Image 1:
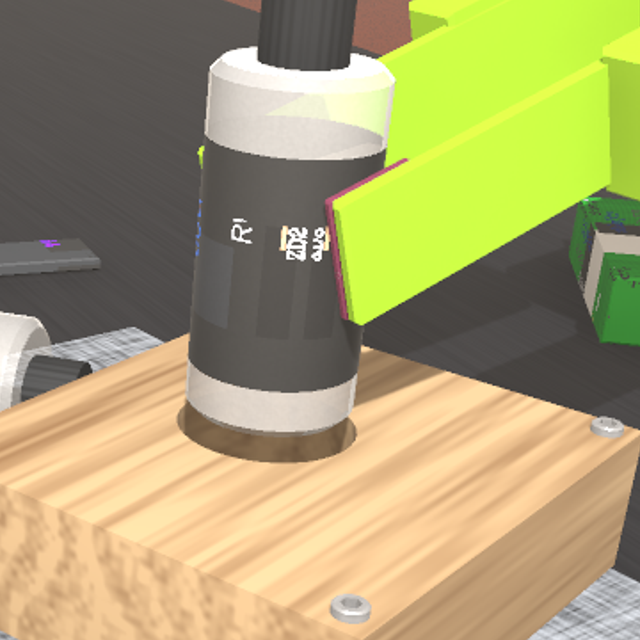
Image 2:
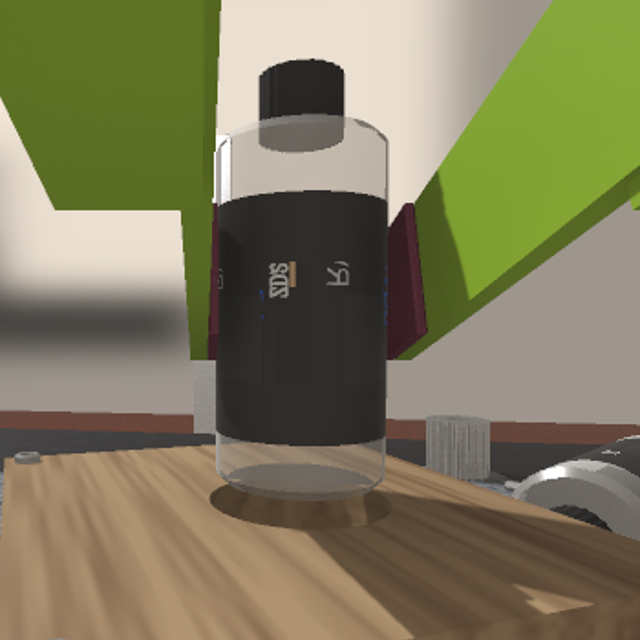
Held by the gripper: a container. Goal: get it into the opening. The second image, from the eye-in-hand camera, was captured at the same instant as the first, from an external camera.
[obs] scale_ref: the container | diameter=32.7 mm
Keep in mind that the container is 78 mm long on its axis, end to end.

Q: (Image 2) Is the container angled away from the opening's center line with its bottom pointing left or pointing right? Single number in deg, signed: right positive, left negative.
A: 0.0
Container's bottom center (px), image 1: (267, 406)
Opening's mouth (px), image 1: (266, 424)
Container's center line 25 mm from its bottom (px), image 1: (280, 284)
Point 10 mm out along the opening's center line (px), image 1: (271, 377)
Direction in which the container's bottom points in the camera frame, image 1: [-0.04, 0.89, 0.45]
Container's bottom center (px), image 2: (298, 479)
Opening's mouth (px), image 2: (298, 499)
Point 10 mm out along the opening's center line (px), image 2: (299, 448)
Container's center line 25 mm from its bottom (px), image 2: (299, 353)
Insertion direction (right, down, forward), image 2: [0.00, 1.00, 0.04]
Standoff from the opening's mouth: 3.9 mm
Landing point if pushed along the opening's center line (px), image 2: (298, 499)
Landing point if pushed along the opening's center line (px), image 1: (266, 424)
